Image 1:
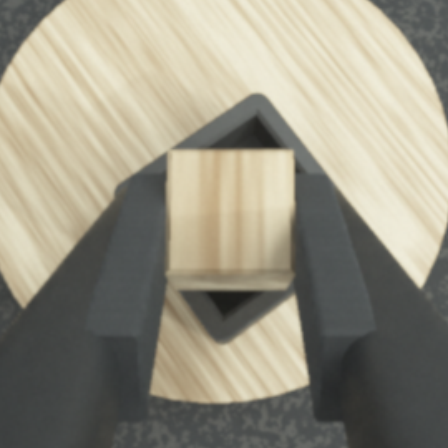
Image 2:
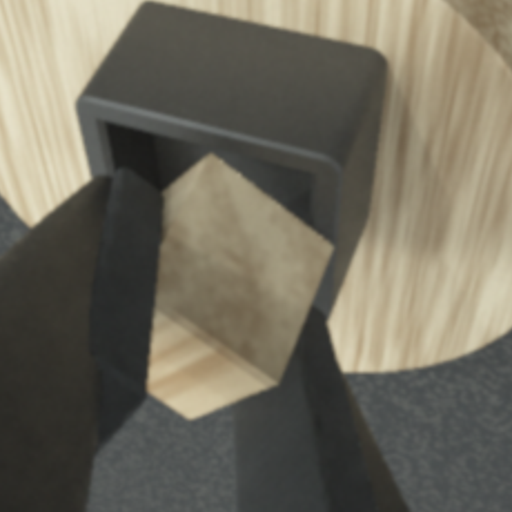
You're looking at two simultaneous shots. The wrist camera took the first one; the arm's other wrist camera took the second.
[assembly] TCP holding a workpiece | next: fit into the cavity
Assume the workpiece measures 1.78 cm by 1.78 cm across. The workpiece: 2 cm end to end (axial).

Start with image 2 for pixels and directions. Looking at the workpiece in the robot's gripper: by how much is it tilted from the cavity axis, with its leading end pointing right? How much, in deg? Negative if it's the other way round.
0
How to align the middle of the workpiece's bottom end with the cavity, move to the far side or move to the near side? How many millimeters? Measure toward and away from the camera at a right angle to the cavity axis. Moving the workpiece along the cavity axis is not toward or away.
4.0 mm to the far side
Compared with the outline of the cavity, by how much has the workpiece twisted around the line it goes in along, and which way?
Clockwise, 36°.
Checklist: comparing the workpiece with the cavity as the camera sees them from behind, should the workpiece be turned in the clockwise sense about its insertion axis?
No
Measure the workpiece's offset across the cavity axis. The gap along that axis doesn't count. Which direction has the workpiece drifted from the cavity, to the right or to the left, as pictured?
It has drifted to the right.
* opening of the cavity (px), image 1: (240, 211)
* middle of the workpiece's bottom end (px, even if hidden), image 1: (230, 236)
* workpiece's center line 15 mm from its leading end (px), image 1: (230, 217)
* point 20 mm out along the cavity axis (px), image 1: (242, 181)
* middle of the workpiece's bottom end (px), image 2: (233, 225)
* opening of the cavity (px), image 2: (208, 220)
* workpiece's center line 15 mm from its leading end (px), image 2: (185, 325)
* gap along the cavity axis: 1.7 mm
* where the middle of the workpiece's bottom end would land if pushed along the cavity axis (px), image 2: (238, 214)
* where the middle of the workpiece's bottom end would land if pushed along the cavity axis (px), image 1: (230, 238)
